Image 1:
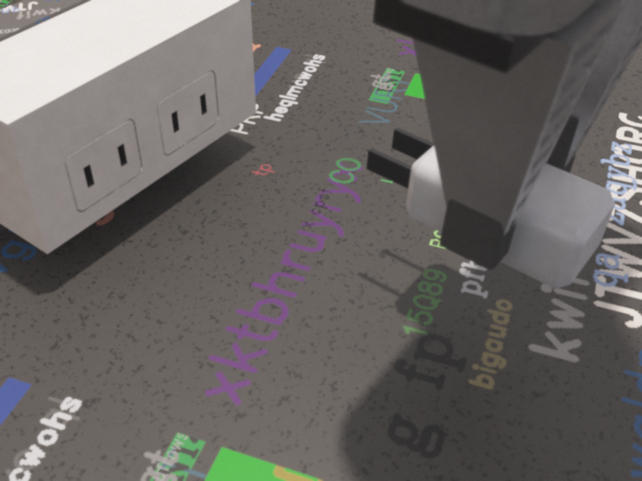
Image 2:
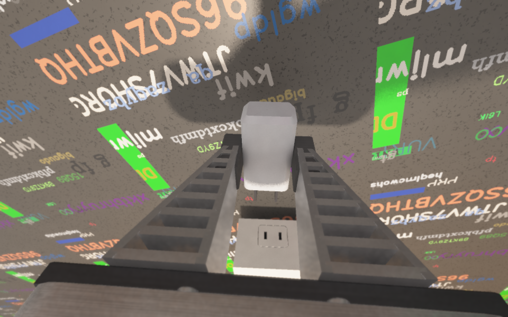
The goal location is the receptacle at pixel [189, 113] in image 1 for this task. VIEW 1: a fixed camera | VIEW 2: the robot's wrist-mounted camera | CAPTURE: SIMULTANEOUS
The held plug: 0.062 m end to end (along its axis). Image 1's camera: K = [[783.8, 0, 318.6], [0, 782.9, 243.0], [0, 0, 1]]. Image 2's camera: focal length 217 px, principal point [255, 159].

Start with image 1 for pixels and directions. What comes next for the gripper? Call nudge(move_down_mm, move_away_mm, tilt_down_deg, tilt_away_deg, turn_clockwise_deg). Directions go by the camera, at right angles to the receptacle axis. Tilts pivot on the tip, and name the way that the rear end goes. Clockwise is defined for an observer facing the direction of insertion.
nudge(13.9, 1.9, -1, -1, -1)
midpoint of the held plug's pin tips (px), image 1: [381, 147]
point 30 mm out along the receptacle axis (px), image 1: [262, 147]
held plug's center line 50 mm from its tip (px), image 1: [548, 223]
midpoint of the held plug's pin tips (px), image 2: [265, 198]
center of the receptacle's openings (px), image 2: [272, 235]
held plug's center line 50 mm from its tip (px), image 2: [268, 130]
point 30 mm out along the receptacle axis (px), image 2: [274, 215]
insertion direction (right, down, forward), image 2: [0.00, 0.75, 0.66]
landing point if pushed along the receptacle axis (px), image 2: [263, 248]
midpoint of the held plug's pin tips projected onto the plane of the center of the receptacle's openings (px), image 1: [203, 70]
